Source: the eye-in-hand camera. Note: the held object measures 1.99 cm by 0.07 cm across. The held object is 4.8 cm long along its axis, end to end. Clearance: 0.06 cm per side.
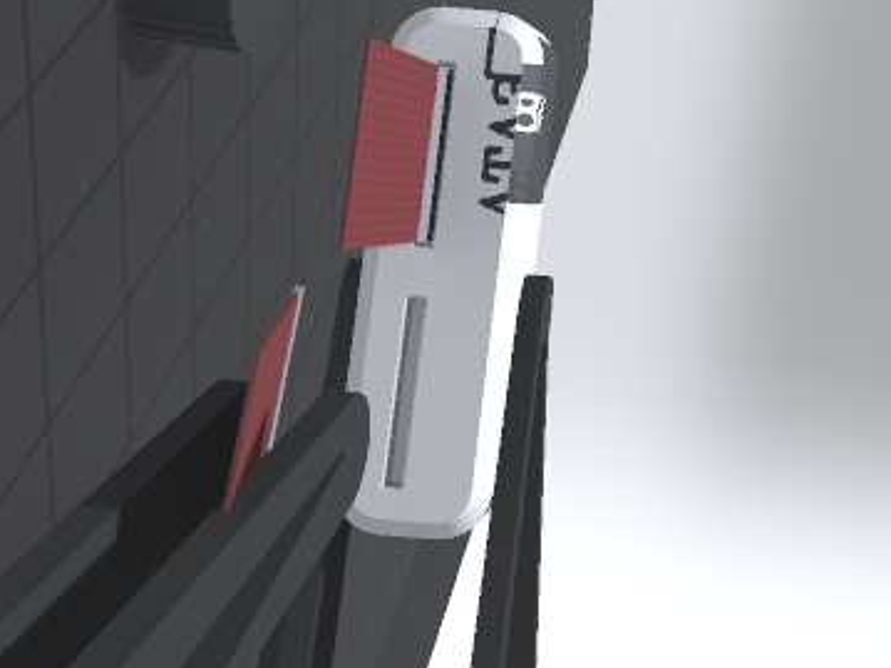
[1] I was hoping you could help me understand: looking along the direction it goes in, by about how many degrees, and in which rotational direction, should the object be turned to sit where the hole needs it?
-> 4.2° counterclockwise
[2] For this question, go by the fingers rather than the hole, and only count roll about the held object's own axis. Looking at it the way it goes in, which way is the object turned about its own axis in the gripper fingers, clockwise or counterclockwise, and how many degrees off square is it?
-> 4.5° clockwise
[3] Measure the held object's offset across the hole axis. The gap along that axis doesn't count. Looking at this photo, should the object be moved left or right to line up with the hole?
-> It should be moved right.
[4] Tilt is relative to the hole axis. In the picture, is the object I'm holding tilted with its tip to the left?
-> Yes
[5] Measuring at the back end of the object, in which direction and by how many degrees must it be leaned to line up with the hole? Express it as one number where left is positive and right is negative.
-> +9.1°
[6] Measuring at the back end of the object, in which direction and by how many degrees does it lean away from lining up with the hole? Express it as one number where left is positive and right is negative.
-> -9.1°
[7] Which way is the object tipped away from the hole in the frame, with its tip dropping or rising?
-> rising
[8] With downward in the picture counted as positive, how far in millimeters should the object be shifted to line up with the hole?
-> +3.8 mm
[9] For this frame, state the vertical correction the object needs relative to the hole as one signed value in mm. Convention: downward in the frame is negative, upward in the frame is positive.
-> -3.8 mm
